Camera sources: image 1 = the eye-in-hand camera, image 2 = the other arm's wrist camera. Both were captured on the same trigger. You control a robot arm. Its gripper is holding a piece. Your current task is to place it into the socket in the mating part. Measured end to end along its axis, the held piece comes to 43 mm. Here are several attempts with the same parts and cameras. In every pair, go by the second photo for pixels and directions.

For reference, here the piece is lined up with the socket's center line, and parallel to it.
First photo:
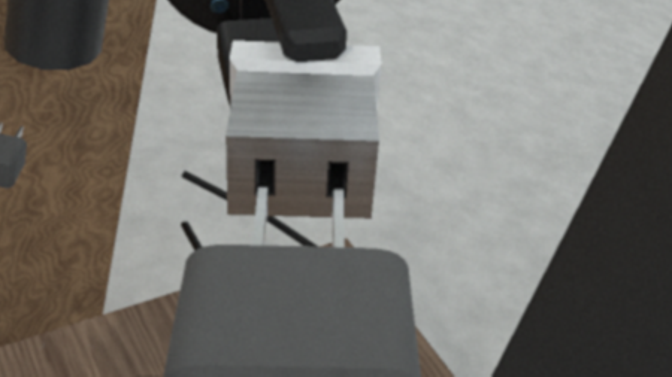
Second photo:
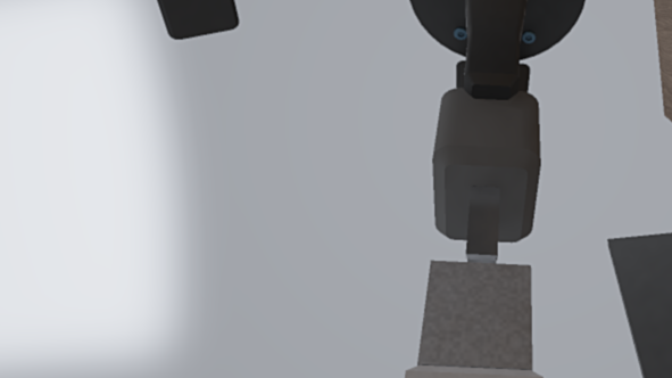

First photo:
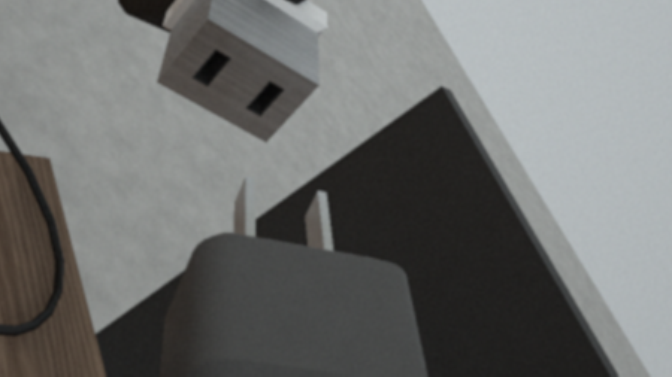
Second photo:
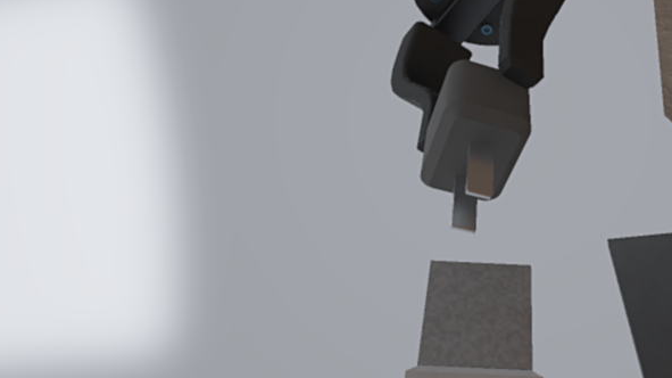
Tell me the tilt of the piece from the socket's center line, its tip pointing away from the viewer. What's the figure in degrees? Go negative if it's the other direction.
-4
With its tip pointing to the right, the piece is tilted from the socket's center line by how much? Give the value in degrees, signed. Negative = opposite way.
+1
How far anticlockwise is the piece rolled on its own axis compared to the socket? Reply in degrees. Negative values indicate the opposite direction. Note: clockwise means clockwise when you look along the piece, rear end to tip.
+17
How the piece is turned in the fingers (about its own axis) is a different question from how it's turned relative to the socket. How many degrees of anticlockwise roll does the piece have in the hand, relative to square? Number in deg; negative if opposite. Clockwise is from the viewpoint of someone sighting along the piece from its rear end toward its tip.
-18
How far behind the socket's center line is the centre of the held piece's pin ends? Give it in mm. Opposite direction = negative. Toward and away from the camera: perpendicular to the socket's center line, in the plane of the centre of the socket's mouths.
+9
